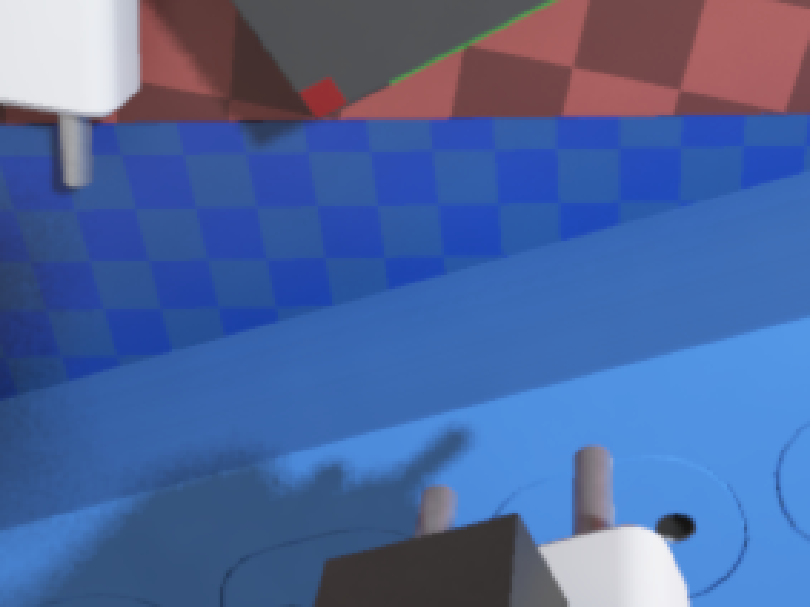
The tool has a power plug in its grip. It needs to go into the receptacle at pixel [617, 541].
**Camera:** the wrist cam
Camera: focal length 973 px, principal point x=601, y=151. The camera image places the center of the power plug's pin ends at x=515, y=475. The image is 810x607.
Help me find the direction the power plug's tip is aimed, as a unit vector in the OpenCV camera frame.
[-0.01, -0.49, 0.87]
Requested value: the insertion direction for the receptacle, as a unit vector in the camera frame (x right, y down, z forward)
[-0.01, -0.44, 0.90]
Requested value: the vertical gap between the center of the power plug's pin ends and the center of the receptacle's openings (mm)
24.3 mm
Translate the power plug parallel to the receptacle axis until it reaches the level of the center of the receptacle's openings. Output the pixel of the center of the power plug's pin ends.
x=528, y=345
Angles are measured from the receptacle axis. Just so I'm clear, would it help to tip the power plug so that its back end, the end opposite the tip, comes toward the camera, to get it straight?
Yes
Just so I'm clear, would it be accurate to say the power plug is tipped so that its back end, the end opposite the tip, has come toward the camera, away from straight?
No
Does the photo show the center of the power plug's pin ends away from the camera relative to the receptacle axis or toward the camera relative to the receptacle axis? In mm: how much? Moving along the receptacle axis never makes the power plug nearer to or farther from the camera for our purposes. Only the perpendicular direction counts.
Toward, 37.6 mm
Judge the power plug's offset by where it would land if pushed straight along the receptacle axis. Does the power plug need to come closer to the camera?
No.
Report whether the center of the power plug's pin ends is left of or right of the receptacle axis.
Left
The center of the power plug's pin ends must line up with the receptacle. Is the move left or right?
Right
